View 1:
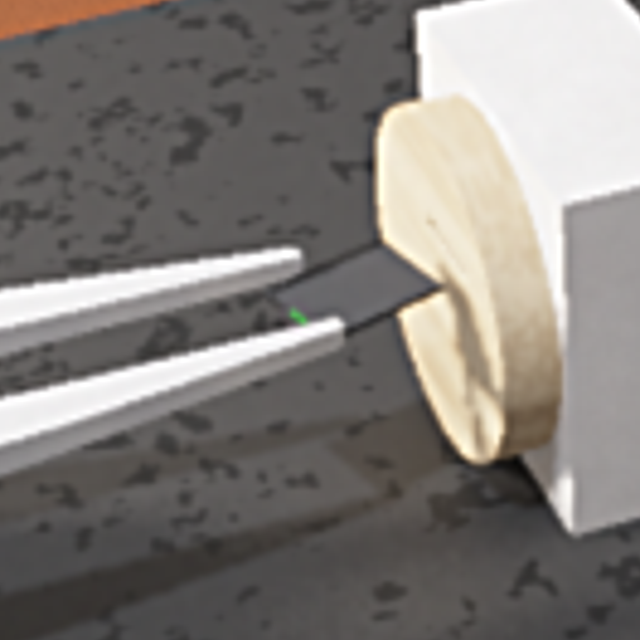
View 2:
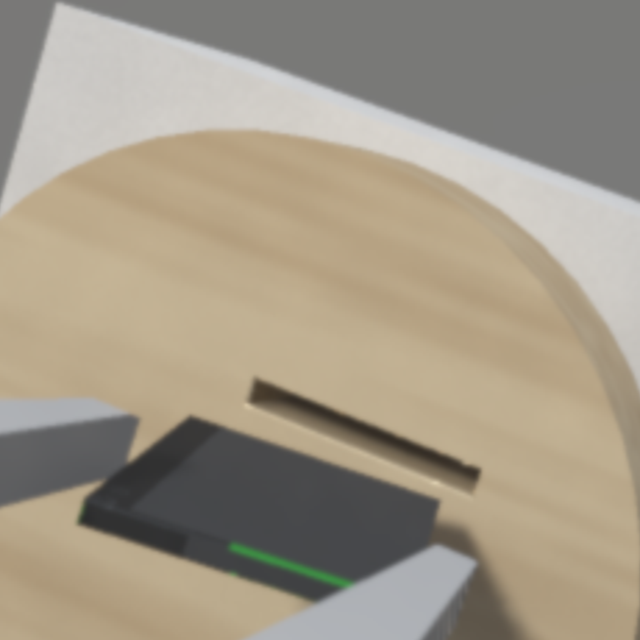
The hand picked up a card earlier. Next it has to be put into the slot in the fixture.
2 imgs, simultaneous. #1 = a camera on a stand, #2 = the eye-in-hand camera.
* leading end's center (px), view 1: [412, 264]
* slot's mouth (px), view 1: [447, 247]
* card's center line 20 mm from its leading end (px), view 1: [338, 297]
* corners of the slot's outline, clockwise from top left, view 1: [428, 214], [466, 271], [467, 281], [428, 225]
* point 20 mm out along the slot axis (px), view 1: [362, 269]
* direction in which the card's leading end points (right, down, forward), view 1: [0.80, -0.36, 0.48]
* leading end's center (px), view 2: [313, 467]
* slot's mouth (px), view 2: [361, 436]
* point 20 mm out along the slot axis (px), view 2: [269, 461]
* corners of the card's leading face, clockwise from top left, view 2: [190, 414], [441, 499], [434, 520], [183, 435]
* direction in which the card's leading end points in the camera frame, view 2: [-0.06, -0.19, 0.98]
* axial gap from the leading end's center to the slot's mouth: 8 mm
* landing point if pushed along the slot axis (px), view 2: [349, 457]
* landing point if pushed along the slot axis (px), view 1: [447, 255]
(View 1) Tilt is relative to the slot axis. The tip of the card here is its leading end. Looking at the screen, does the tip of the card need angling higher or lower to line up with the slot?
Lower
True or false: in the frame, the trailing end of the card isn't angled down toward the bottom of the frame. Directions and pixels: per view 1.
False
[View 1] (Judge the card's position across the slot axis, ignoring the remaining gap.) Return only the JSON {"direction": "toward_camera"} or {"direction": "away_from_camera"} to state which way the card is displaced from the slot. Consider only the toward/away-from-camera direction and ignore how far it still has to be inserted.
{"direction": "away_from_camera"}
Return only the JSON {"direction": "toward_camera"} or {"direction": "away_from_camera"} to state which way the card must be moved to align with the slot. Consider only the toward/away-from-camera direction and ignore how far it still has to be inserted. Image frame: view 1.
{"direction": "toward_camera"}
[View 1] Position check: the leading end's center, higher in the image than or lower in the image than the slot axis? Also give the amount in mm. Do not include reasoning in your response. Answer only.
lower, 2 mm
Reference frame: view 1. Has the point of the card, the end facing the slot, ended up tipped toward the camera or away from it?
Away from it
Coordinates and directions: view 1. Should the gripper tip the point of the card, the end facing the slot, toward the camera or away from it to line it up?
Toward the camera
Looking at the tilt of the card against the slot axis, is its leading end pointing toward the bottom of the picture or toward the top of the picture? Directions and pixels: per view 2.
up
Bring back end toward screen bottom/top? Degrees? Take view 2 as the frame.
Toward screen top, 9.3°
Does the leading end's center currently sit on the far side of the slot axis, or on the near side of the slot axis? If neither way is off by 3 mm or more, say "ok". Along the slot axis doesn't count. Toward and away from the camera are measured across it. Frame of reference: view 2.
ok
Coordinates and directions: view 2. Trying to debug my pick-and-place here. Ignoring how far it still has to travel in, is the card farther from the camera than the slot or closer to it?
Farther
